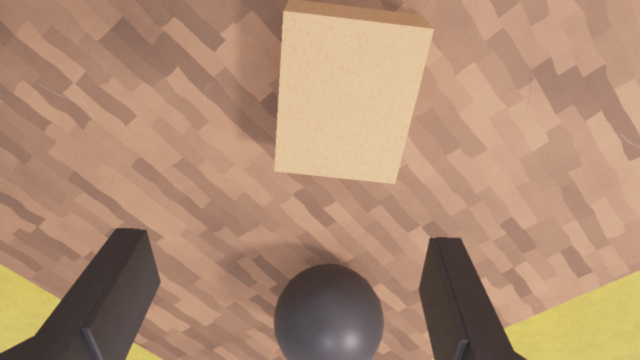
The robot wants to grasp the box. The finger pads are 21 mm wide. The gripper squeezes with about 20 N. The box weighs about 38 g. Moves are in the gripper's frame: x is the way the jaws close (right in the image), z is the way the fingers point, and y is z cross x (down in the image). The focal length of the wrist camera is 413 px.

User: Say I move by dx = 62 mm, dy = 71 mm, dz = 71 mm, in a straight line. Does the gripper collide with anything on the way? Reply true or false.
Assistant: false

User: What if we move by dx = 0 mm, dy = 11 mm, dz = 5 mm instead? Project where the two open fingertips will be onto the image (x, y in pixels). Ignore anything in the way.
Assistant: (167, 270) and (414, 277)

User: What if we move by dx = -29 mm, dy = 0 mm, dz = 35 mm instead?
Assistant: (110, 187) and (327, 193)
